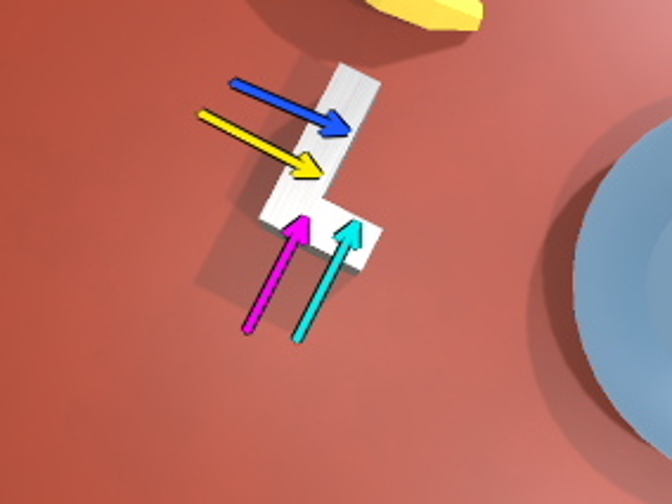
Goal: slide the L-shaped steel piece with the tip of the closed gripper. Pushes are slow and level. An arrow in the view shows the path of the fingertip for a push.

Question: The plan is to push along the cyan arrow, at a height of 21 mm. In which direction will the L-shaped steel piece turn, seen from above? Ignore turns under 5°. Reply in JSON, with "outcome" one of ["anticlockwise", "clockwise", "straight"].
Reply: {"outcome": "anticlockwise"}
